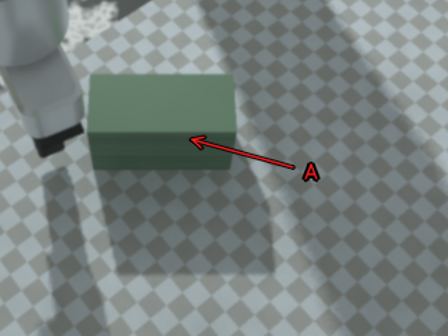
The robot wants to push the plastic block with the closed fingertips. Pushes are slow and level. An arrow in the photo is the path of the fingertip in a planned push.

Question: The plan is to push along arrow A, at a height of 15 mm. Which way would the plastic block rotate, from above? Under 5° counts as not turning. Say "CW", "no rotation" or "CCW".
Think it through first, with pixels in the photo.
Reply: The push goes from (293, 167) to (192, 139).
In the photo, it goes mostly left.
The center of mass is at (161, 123). Projected to the push's height, it's at (161, 131).
The push's line passes through the center of mass.
Pushing left, through the center of mass, slides it with almost no turn.
Answer: no rotation
